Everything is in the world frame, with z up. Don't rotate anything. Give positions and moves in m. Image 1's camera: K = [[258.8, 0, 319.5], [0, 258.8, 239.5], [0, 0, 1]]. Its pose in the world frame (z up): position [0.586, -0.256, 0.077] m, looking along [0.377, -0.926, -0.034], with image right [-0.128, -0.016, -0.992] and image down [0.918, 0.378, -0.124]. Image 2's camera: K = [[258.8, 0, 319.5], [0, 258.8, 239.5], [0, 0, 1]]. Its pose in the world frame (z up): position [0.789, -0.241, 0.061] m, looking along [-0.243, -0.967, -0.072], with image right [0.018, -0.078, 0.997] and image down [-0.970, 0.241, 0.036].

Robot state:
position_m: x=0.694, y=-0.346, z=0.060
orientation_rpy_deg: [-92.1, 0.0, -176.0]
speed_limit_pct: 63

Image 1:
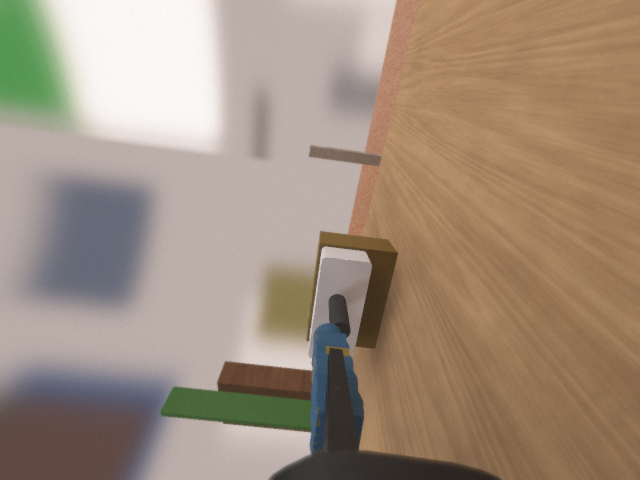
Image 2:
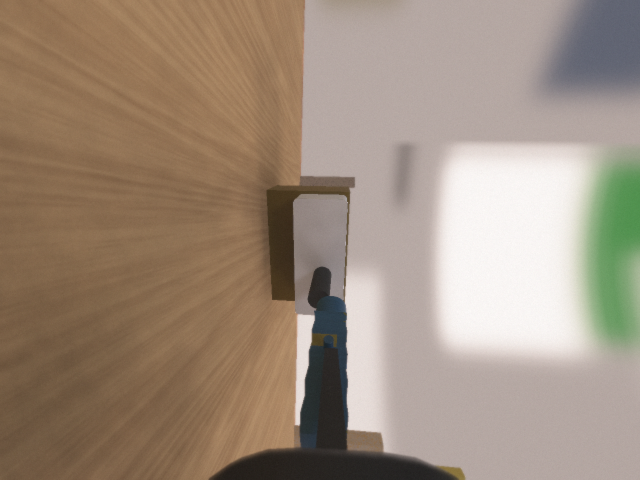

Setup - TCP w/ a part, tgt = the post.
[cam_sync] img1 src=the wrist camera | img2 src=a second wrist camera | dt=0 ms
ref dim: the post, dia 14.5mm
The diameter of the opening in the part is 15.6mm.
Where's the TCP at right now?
x=0.694, y=-0.346, z=0.060
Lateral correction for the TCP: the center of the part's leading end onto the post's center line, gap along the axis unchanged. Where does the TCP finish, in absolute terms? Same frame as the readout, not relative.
x=0.694, y=-0.346, z=0.051
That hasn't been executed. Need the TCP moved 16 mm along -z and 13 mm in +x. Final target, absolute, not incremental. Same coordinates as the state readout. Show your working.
Now at x=0.694, y=-0.346, z=0.060
Move by x=0.013, y=0.000, z=-0.016
x: 0.694 + 0.013 = 0.707
y: -0.346 + 0.000 = -0.346
z: 0.060 - 0.016 = 0.044
Final answer: x=0.707, y=-0.346, z=0.044
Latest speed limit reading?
63%
